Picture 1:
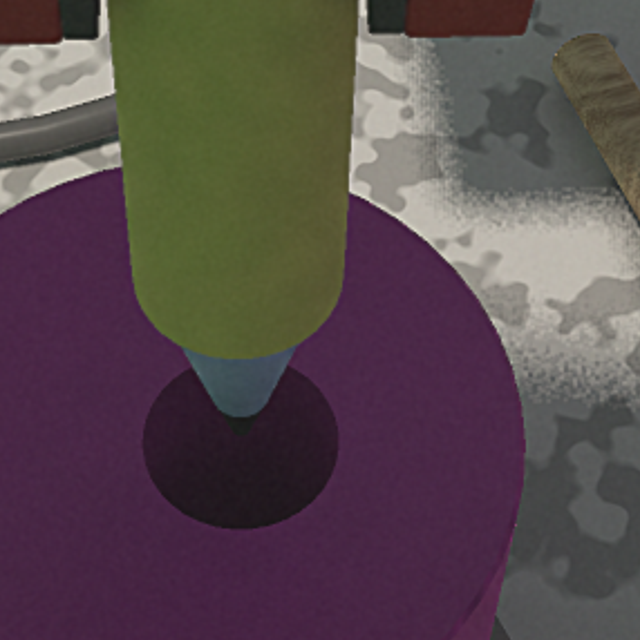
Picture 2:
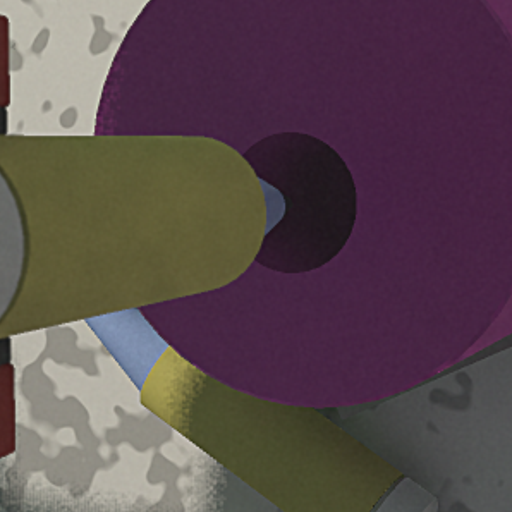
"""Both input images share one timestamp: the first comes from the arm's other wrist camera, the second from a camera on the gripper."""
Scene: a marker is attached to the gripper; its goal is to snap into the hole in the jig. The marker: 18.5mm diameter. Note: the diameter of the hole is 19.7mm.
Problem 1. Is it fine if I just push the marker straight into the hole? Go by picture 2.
Yes. It's lined up and straight, so guide it straight in.
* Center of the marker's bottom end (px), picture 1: [241, 428]
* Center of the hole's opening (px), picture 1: [240, 439]
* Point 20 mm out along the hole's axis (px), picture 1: [238, 330]
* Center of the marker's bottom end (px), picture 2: [286, 203]
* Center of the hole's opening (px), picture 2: [290, 202]
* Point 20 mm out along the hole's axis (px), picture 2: [228, 209]
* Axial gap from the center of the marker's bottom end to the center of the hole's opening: 2 mm
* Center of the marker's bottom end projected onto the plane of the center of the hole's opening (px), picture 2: [291, 203]
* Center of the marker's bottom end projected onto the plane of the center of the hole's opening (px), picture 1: [241, 437]
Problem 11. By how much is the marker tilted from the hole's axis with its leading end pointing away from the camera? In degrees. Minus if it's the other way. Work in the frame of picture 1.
0
